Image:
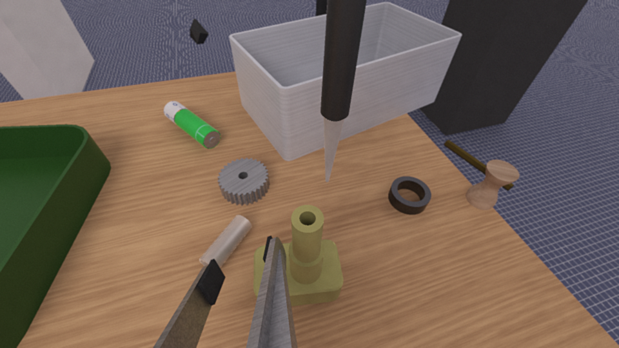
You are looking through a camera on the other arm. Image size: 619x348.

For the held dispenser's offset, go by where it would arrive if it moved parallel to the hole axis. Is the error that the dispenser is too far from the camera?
No

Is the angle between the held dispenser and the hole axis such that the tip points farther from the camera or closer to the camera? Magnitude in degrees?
0°

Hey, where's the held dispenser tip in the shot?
x=327, y=180

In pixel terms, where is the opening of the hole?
x=307, y=218

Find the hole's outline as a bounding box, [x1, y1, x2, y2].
[299, 211, 315, 225]

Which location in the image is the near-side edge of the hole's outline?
x=306, y=225

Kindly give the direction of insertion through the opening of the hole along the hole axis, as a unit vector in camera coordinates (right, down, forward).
[-0.02, 0.67, 0.75]

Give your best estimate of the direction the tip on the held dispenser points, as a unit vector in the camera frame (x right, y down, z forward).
[-0.02, 0.67, 0.75]

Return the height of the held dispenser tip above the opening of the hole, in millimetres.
27 mm

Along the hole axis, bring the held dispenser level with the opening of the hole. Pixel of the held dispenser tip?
x=322, y=222

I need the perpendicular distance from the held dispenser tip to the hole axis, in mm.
7 mm
